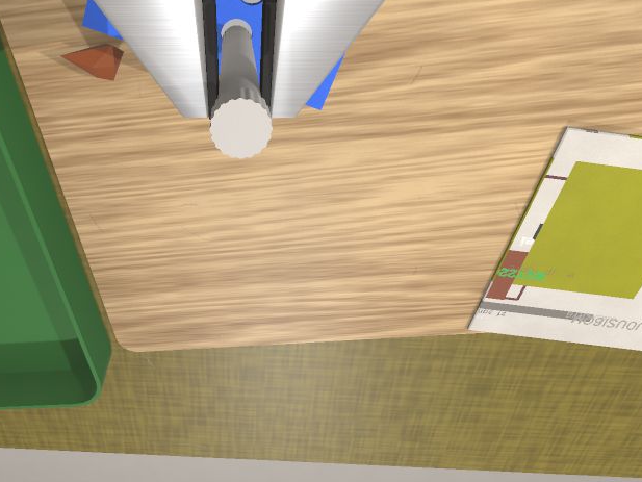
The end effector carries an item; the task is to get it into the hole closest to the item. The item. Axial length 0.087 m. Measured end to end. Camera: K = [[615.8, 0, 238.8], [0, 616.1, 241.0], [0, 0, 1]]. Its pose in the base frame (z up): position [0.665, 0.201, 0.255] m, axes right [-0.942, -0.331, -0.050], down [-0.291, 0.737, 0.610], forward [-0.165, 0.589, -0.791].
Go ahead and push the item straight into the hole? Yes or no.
Yes. It's lined up and straight, so slide it straight in.

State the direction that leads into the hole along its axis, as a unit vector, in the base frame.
[0.00, 0.18, -0.98]

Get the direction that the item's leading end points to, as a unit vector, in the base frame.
[0.00, 0.18, -0.98]

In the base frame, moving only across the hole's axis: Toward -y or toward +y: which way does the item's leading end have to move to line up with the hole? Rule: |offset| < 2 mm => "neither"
neither

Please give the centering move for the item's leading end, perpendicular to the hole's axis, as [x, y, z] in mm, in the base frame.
[0.1, -0.2, 0.0]
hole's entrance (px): (236, 35)
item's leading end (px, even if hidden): (236, 40)
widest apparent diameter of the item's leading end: 27 px
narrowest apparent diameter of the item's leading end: 26 px
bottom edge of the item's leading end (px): (236, 53)
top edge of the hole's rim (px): (236, 18)

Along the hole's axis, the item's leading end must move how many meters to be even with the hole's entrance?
Hard to tell from nearly end-on: probably 0.0000 to 0.0110 m. A look from the side would help.
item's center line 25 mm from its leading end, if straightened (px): (237, 56)
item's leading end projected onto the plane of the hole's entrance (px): (236, 36)
